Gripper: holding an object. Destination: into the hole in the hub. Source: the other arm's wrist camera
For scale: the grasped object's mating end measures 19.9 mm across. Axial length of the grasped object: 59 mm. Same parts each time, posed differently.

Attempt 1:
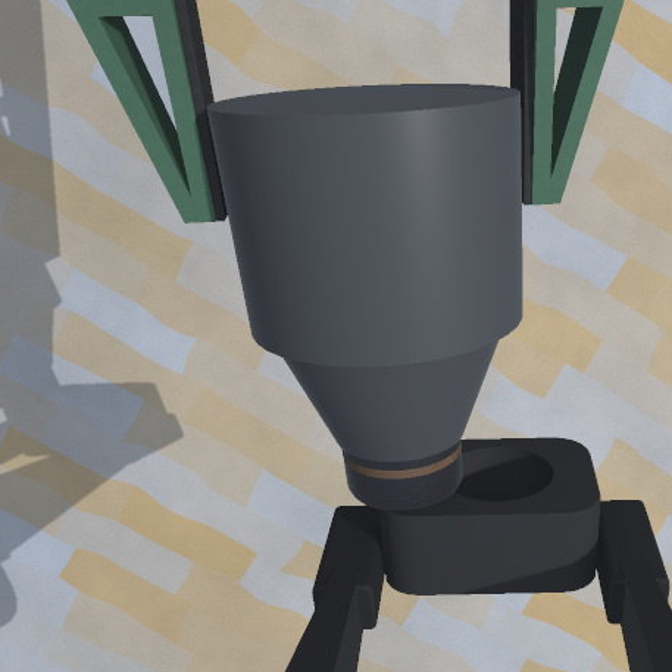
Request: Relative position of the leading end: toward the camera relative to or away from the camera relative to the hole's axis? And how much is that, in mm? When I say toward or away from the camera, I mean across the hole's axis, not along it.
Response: Toward, 3.8 mm
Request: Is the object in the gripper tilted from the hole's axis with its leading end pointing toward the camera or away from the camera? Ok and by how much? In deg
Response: 0°
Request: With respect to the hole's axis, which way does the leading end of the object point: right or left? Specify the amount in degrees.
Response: Right, 1°
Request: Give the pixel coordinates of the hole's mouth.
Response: [497, 472]

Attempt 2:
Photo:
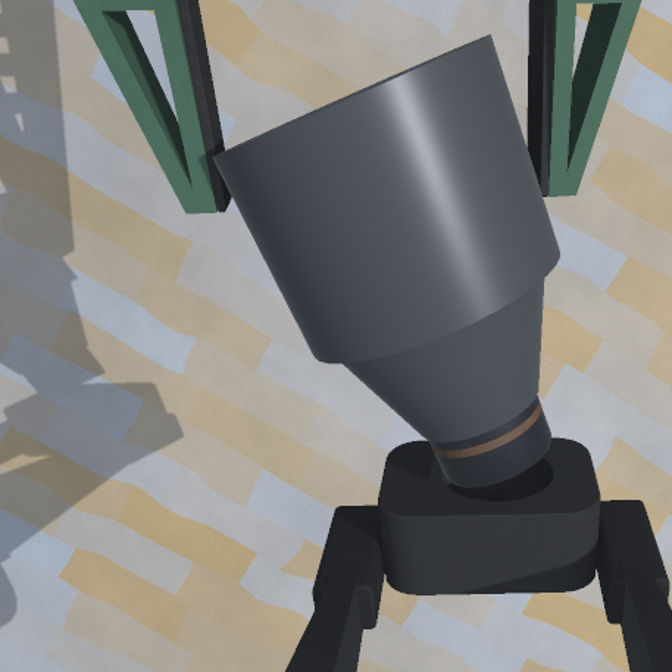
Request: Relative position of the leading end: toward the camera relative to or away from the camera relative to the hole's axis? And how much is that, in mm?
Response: Toward, 2.2 mm
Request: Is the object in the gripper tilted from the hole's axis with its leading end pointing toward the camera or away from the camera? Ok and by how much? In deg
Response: Toward, 1°
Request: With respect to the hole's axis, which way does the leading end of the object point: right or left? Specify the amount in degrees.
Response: Right, 20°
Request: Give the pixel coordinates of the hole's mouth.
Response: [497, 472]

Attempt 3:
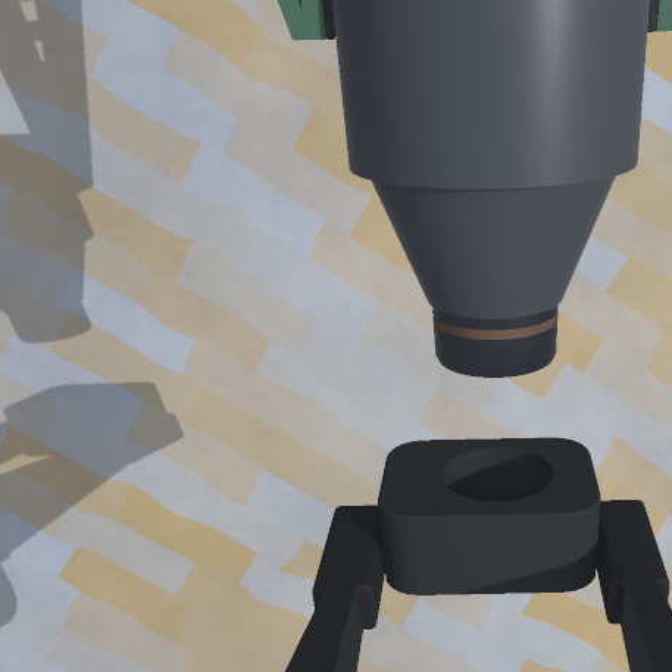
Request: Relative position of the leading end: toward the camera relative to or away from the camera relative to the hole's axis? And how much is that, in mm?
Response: 0.0 mm
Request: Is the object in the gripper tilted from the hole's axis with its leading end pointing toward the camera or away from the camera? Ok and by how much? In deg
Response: 0°
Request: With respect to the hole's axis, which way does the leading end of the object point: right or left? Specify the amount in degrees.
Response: 0°
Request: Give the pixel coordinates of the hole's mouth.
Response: [497, 472]

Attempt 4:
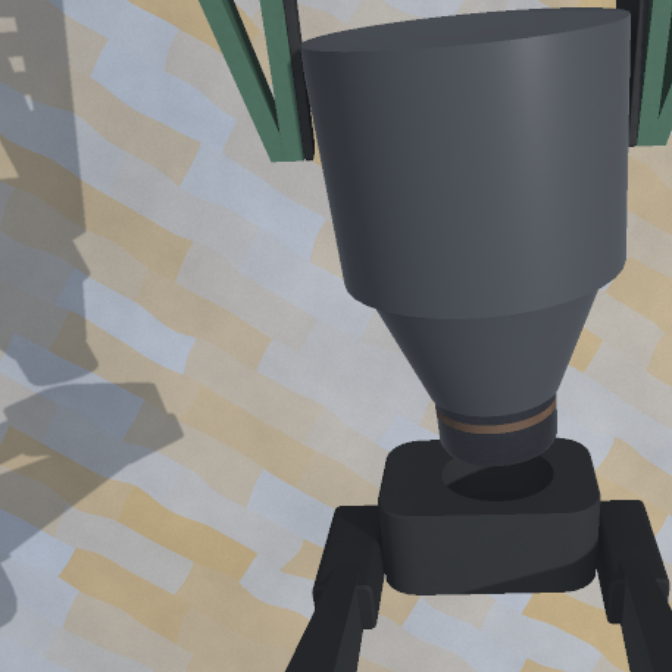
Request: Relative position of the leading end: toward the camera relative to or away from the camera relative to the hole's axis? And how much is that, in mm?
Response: Toward, 3.9 mm
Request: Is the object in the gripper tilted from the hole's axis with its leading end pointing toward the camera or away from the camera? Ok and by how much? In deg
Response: Away, 4°
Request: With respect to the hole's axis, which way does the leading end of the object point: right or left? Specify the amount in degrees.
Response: Right, 4°
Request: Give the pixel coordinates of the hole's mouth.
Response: [497, 472]

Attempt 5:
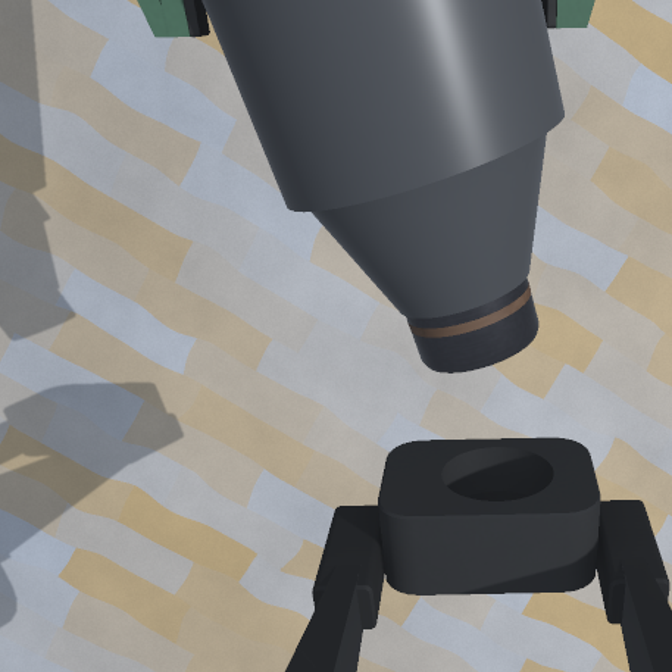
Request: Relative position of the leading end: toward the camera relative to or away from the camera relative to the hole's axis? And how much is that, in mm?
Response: Toward, 0.8 mm
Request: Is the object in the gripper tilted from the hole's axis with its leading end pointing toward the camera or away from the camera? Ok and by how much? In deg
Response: Away, 2°
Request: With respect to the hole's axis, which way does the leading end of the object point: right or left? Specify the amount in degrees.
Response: Right, 15°
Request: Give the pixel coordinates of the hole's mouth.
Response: [497, 472]

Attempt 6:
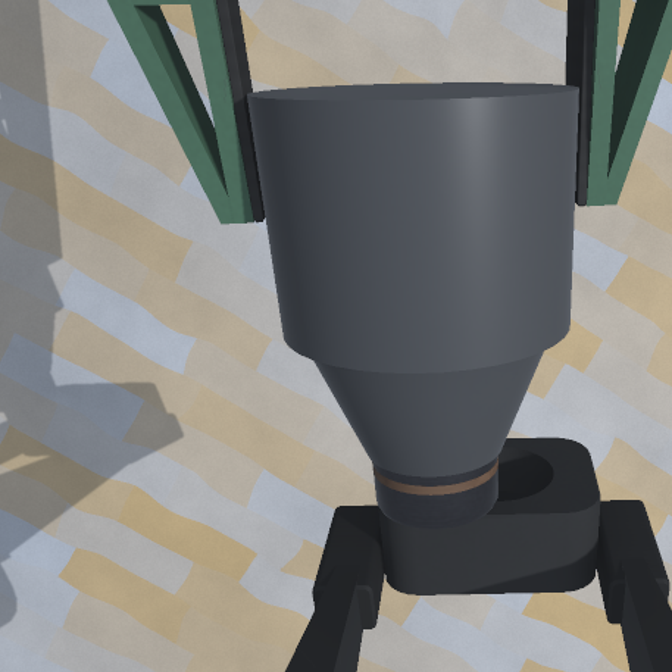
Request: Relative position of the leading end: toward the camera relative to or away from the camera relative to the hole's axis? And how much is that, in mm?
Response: Toward, 12.6 mm
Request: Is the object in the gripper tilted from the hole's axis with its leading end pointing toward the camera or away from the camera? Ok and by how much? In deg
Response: Toward, 2°
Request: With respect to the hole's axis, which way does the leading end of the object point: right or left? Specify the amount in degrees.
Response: 0°
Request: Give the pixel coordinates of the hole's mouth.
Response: [497, 472]

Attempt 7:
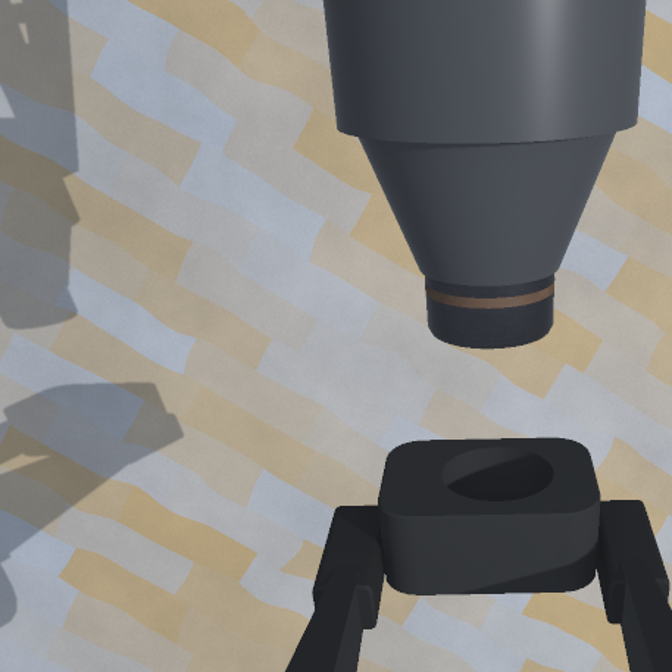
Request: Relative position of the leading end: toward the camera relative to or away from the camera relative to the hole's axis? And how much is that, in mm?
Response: Toward, 2.0 mm
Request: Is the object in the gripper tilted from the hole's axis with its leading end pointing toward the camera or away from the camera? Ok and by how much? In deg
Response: 0°
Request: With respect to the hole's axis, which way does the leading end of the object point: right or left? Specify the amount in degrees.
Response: 0°
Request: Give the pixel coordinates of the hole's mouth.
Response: [497, 472]

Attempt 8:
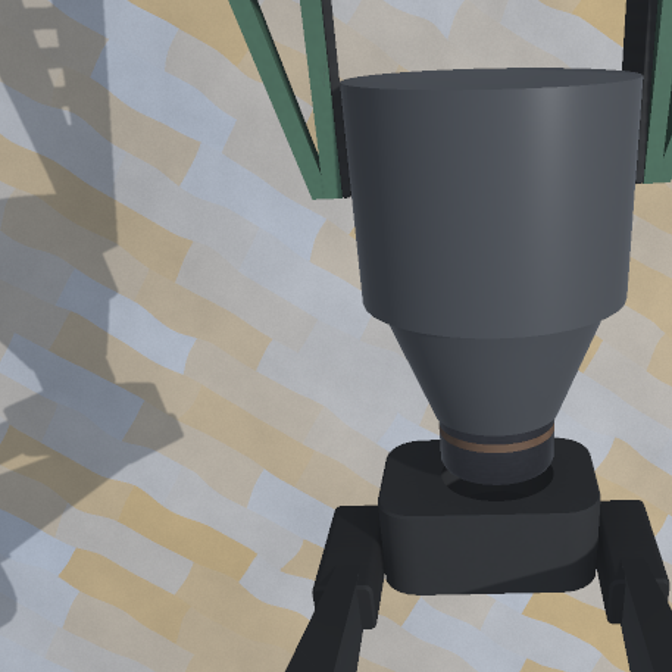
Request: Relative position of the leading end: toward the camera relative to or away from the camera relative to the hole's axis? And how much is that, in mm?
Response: 0.0 mm
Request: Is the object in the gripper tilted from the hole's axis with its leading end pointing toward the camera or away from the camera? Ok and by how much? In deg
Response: 0°
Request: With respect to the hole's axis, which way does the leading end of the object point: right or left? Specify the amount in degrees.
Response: 0°
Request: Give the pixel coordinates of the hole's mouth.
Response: [497, 472]
